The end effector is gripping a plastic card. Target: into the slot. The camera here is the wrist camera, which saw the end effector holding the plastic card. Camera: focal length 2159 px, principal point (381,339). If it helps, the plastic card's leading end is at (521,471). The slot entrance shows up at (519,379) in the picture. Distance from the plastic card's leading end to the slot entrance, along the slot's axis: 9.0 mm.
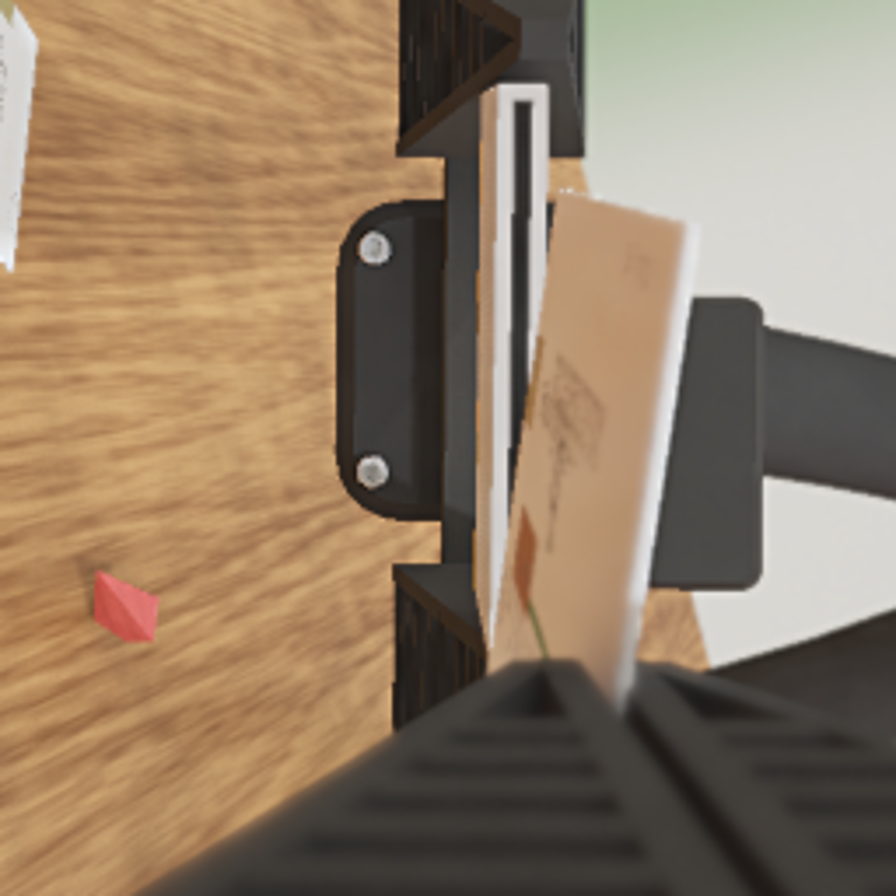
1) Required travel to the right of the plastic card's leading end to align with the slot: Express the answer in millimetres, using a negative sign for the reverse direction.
0
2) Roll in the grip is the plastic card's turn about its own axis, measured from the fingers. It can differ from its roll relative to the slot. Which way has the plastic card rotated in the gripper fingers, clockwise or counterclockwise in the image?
Clockwise
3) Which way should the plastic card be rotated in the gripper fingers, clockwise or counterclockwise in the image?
Counterclockwise
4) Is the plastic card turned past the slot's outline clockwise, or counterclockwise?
clockwise
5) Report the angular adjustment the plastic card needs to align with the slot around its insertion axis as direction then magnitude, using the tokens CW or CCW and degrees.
CCW 7.4
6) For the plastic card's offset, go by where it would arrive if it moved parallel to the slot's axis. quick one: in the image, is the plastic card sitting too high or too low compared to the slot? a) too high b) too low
b
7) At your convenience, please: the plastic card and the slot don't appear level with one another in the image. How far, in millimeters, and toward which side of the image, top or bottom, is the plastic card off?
Toward the bottom, 8 mm
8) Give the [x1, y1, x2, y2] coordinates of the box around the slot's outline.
[505, 104, 532, 648]
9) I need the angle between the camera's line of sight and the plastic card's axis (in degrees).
9.4°
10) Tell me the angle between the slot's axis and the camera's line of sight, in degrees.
7.2°
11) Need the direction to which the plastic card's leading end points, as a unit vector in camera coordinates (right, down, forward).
[0.00, -0.09, 1.00]
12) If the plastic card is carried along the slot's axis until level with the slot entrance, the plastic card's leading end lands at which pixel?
(515,457)
